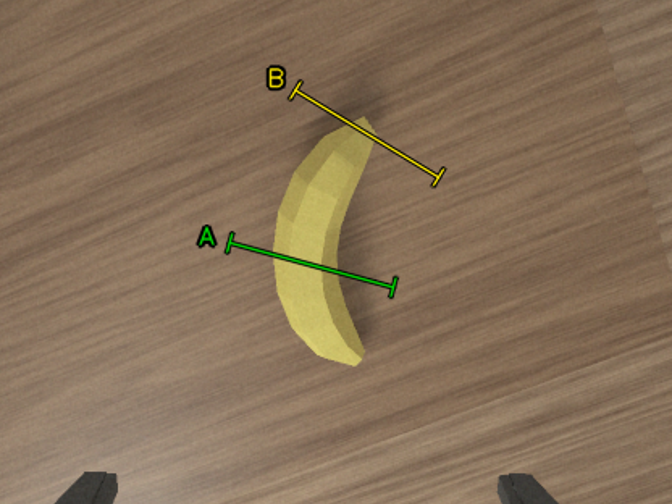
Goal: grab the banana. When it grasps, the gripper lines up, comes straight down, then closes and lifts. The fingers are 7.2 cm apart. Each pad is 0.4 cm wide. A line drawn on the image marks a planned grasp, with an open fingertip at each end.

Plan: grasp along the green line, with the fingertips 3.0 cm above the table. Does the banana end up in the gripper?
No.
